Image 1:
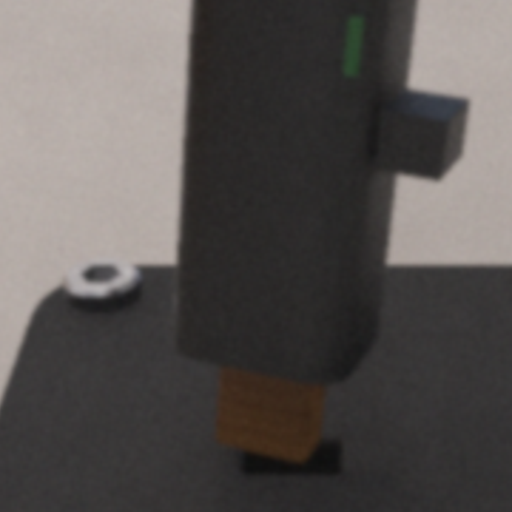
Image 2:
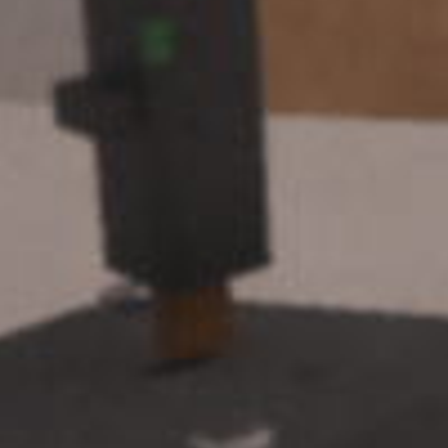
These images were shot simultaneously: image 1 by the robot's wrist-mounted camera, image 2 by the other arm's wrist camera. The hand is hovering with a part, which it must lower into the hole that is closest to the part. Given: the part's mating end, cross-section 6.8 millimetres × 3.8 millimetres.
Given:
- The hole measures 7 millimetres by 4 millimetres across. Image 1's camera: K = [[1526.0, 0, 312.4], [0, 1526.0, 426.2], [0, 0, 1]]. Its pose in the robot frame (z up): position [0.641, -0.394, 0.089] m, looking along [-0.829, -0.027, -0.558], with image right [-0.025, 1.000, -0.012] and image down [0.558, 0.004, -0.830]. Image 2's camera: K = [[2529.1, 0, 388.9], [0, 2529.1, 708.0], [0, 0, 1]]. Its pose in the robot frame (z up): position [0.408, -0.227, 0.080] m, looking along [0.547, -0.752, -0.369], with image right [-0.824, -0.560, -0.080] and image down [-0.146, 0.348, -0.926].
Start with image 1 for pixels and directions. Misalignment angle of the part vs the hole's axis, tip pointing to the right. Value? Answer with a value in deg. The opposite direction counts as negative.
-6
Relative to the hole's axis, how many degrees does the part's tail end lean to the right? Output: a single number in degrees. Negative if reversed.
+6
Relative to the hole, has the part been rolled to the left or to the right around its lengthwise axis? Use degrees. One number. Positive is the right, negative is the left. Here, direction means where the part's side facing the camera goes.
-16
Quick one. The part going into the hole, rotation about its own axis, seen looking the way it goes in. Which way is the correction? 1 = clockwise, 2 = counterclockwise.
2
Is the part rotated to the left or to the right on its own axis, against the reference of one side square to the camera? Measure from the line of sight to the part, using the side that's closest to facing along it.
Left
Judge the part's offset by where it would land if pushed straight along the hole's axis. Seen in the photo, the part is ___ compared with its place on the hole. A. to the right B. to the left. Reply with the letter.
B
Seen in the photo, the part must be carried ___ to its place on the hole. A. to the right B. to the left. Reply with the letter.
A
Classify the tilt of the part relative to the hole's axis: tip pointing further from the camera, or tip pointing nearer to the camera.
Nearer
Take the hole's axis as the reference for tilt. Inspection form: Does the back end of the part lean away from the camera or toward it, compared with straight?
The back end leans 7° away from the camera.
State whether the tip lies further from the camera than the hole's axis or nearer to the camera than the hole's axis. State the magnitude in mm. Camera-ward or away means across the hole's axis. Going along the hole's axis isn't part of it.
Further, 0.3 mm
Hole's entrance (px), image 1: [292, 456]
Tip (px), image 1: [267, 442]
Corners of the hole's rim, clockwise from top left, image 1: [245, 440], [342, 440], [341, 472], [242, 472]
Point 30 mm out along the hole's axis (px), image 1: [283, 50]
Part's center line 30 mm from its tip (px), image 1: [305, 17]
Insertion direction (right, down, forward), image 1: [0.01, 0.83, 0.56]
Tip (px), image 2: [193, 347]
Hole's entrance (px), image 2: [180, 362]
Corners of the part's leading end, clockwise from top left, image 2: [150, 351], [211, 331], [236, 343], [175, 363]
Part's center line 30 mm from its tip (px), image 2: [170, 15]
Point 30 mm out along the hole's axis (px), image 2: [142, 20]
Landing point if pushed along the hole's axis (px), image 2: [194, 358]
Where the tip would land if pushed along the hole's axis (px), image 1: [268, 454]
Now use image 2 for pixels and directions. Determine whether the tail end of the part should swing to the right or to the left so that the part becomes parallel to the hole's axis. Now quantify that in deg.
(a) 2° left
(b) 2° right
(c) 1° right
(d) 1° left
a
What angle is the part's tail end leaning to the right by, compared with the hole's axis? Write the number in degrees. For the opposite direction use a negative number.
+2
